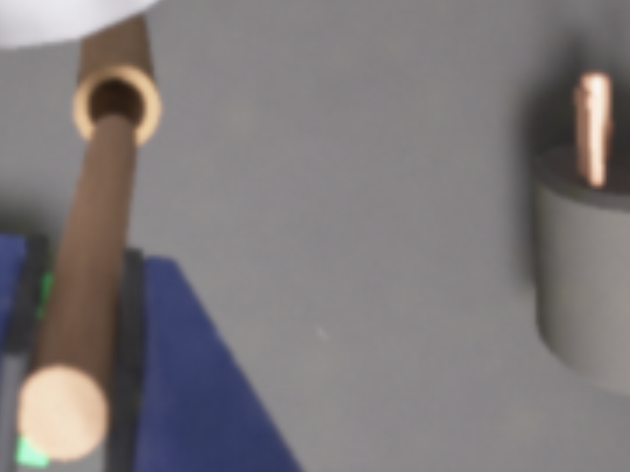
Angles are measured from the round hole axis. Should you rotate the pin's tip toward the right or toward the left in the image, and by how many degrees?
Toward the left, 4°
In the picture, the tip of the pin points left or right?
right
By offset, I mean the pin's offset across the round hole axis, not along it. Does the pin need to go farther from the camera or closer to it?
Closer to the camera, by 3.0 mm.
